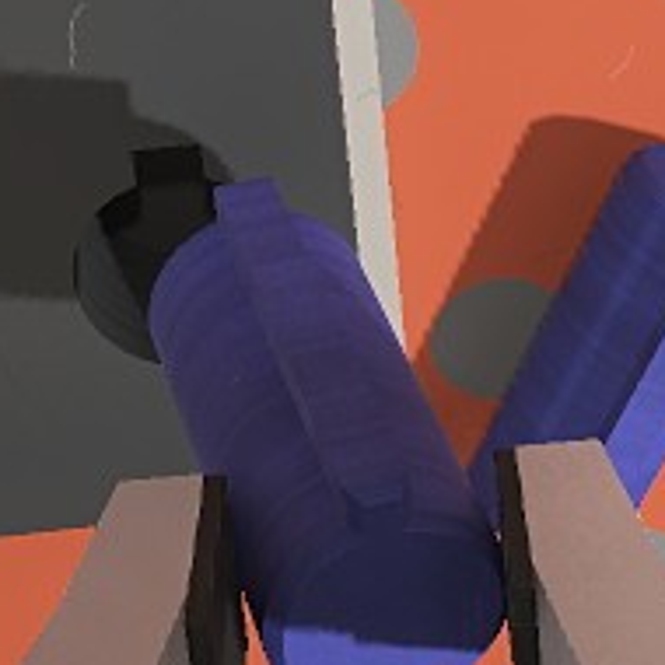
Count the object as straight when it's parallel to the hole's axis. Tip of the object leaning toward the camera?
Yes
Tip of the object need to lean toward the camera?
No
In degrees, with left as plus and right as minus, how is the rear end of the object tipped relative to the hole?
-11°
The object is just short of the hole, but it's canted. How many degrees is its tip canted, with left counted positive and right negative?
+11°
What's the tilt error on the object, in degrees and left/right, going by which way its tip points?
11° left
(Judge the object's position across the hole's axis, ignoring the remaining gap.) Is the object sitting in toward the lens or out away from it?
in
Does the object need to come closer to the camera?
No.
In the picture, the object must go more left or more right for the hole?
More left
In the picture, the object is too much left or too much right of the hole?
Too much right
